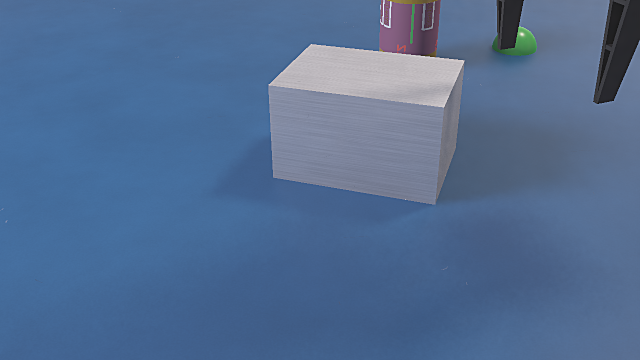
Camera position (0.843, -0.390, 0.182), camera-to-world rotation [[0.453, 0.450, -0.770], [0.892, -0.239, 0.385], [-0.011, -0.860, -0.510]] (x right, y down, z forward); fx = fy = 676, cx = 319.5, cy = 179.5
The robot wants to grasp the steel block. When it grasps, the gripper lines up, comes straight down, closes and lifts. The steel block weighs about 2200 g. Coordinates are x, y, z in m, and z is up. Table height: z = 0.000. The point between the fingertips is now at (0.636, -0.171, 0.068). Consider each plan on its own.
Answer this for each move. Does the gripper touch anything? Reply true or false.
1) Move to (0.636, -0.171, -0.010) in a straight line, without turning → true
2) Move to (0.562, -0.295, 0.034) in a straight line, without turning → true
